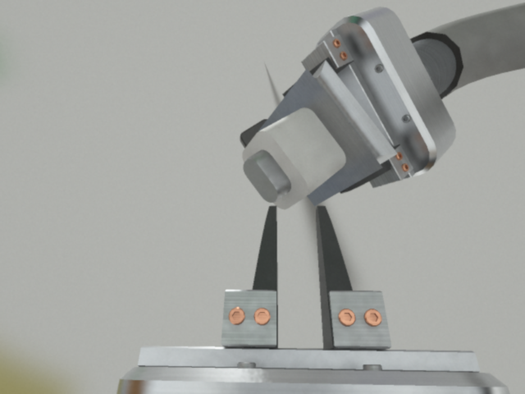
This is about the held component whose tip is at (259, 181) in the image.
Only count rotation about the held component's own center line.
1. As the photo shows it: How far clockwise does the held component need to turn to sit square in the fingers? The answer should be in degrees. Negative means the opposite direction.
9.4
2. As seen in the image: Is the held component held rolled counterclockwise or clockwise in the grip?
Counterclockwise
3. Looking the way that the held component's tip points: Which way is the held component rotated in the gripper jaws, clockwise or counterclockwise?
Clockwise
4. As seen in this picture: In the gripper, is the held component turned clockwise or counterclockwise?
Counterclockwise
